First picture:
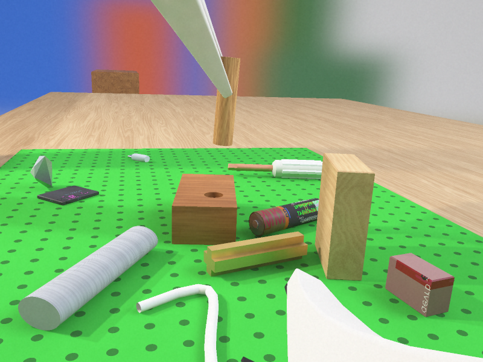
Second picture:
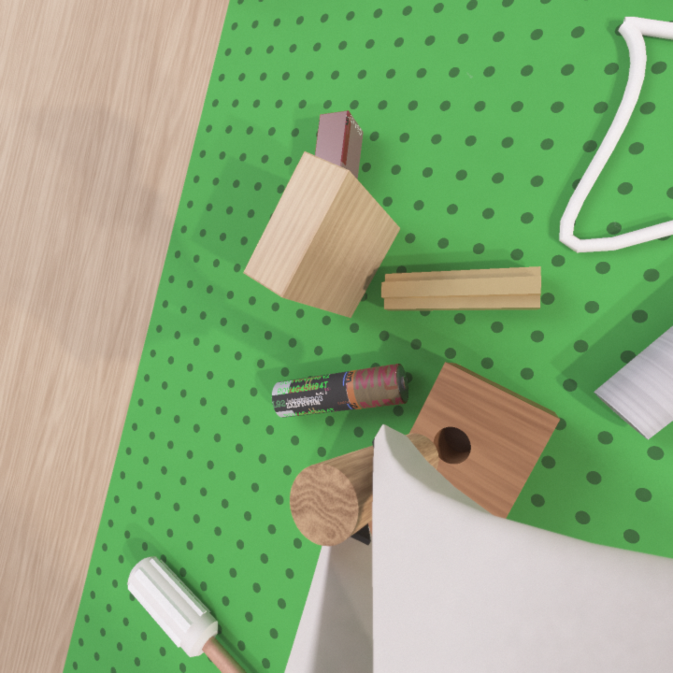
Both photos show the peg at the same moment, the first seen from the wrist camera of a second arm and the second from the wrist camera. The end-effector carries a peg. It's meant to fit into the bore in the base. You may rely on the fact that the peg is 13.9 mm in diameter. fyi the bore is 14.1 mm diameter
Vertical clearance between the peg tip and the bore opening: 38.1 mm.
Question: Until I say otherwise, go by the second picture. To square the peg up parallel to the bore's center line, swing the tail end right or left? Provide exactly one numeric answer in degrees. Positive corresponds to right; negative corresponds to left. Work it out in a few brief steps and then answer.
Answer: Tip at [415, 456]
50 mm back along its center line: [345, 492]
If it were straight, that would be at [354, 505]
The difference has a component of 9.5 px left
At about 4.75 px/mm, that's 9.5 / 4.75 = 2.0 mm
Its tail end leans asin(2.0 / 50) = 2° that way, so its tip points right
So: 2
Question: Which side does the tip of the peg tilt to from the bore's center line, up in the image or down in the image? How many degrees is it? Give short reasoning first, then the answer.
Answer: Tip at [415, 456]
50 mm back along its center line: [345, 492]
If it were straight, that would be at [354, 505]
The difference has a component of 11.4 px up in the image
At about 5.25 px/mm, that's 11.4 / 5.25 = 2.2 mm
Its tail end leans asin(2.2 / 50) = 3° that way, so its tip points down in the image
So: Down, 3°
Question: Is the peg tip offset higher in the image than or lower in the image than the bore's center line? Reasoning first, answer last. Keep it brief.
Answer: Tip at [415, 456], bore at [451, 445]
Gap along the axis ≈ 38.1 mm
Pushed straight in, it lands at [439, 437]
Its miss has a component of 6.8 px up in the image
Scale that way ≈ 2.64 px/mm
Offset = 6.8 / 2.64 = 2.6 mm
So: Higher
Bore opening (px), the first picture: [213, 194]
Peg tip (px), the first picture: [222, 143]
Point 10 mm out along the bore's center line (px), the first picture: [214, 181]
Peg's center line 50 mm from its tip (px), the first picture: [228, 71]
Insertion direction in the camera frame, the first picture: [-0.04, 0.96, 0.26]
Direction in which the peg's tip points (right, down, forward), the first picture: [-0.10, 0.96, 0.28]
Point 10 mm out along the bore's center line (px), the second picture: [447, 450]
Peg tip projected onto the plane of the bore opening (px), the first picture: [220, 195]
